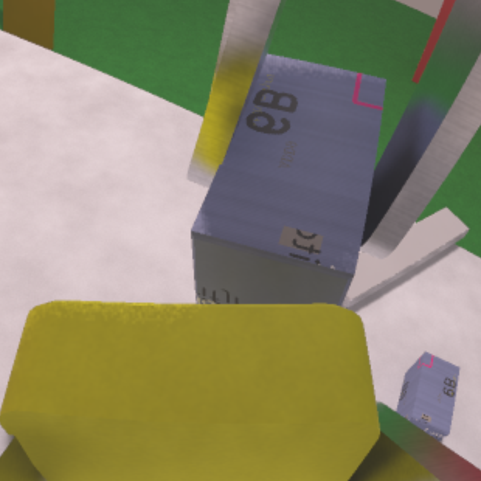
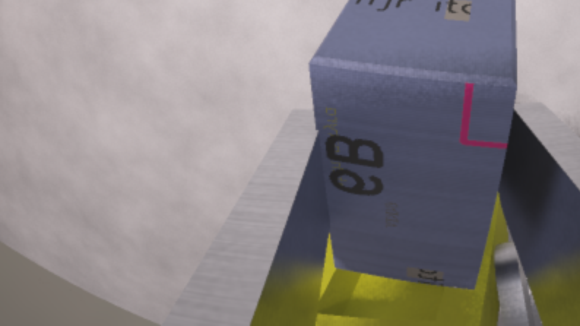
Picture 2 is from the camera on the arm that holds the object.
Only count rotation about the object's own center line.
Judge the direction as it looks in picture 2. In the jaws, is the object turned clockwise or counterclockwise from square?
Clockwise
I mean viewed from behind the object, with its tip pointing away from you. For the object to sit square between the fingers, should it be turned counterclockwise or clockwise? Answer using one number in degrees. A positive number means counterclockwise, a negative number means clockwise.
+13
